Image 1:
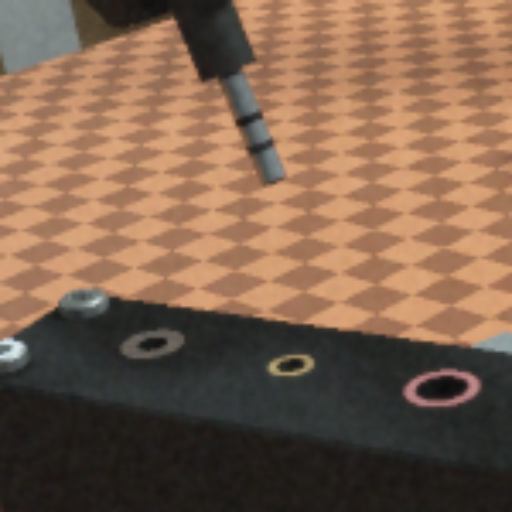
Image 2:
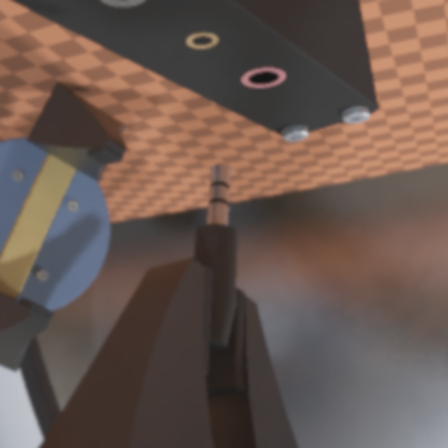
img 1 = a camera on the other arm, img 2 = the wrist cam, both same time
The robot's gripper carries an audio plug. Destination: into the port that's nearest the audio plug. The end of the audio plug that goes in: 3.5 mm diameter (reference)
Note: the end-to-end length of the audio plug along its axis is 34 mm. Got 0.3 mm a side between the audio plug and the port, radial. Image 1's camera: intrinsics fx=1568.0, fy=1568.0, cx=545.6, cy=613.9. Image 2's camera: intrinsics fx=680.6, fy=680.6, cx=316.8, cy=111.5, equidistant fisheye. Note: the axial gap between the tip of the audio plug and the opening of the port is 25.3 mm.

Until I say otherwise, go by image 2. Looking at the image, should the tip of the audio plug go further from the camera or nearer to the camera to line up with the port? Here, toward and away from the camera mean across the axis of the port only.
nearer
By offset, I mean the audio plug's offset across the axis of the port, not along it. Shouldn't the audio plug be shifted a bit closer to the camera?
Yes
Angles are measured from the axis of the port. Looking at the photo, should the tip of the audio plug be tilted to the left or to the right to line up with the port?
To the left.
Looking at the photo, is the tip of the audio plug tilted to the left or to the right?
To the right.
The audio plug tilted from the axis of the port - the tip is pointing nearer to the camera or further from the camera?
further
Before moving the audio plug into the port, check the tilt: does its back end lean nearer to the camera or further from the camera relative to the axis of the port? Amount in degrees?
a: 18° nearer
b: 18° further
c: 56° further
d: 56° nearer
a
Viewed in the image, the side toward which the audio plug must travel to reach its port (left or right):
Left
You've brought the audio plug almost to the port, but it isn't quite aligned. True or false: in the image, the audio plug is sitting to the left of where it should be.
False
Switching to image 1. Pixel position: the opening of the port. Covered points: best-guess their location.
(291, 365)
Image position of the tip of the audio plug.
(275, 183)
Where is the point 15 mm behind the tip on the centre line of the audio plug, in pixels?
(226, 63)
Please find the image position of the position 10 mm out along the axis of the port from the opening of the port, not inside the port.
(278, 296)
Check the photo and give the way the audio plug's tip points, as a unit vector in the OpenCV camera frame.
[0.33, 0.86, 0.39]
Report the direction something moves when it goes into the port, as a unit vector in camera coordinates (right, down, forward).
[0.07, 0.81, 0.58]
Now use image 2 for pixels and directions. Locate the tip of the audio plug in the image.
(220, 167)
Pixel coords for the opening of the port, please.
(202, 40)
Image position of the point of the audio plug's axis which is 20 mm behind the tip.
(214, 265)
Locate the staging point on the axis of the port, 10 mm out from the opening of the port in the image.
(205, 87)
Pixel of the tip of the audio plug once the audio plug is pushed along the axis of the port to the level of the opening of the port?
(211, 43)
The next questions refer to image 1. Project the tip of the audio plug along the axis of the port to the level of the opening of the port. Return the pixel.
(307, 365)
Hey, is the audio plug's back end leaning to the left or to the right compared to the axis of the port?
left
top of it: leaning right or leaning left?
left
